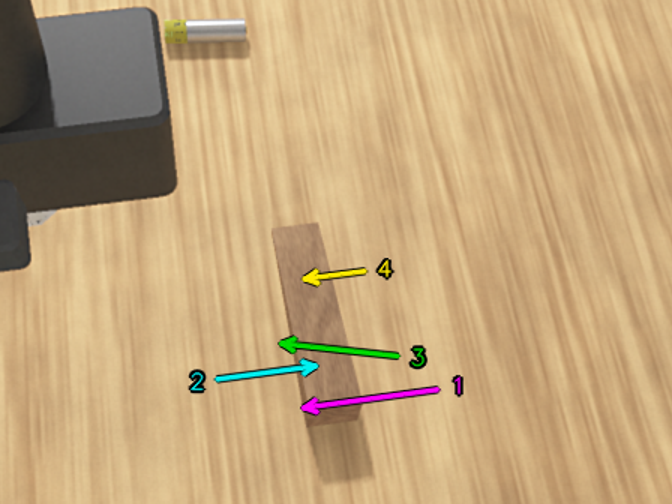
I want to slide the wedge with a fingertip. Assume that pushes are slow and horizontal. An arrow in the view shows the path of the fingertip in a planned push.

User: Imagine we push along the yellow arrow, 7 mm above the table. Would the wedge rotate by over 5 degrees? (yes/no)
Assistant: yes
